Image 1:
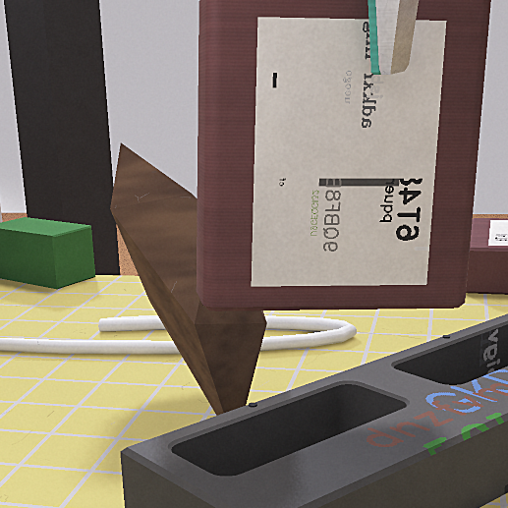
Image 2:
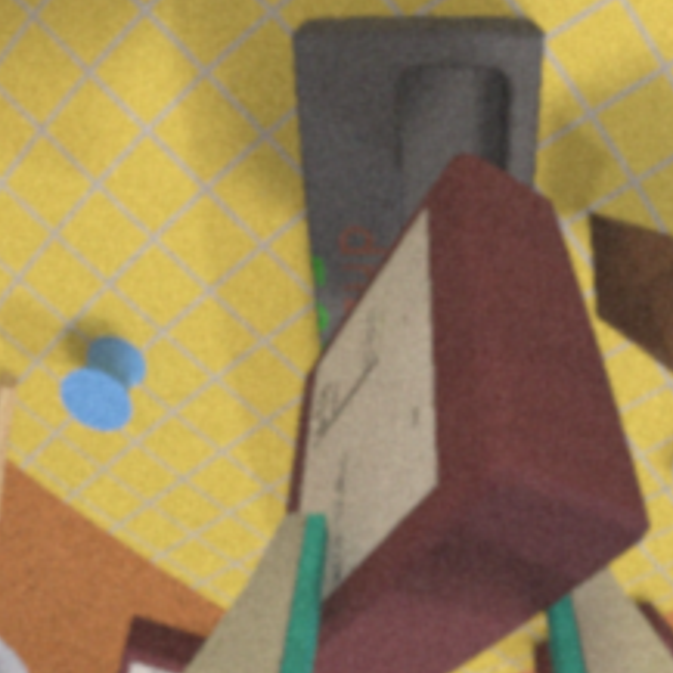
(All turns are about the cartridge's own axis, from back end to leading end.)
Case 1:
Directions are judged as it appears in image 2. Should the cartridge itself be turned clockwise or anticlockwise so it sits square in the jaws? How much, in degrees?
32 deg anticlockwise
